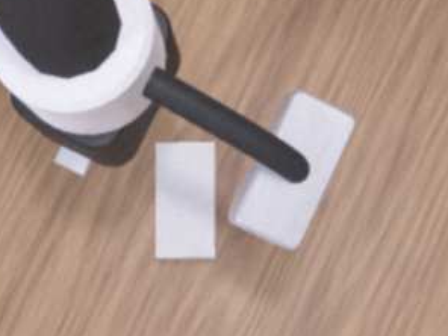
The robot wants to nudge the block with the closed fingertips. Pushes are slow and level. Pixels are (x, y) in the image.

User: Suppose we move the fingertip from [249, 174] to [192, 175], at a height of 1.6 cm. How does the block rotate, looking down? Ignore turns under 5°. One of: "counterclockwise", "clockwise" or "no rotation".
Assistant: counterclockwise
